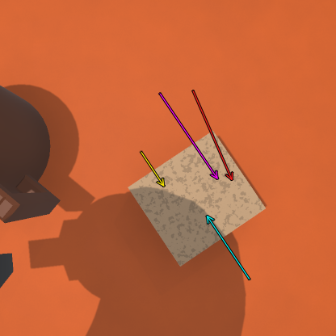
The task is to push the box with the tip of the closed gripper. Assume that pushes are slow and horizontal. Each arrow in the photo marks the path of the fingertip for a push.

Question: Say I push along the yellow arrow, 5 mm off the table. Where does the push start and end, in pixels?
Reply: From (141, 152) to (163, 185)

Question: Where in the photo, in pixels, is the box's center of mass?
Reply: (195, 197)

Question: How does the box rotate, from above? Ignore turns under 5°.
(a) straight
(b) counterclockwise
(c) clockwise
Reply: b
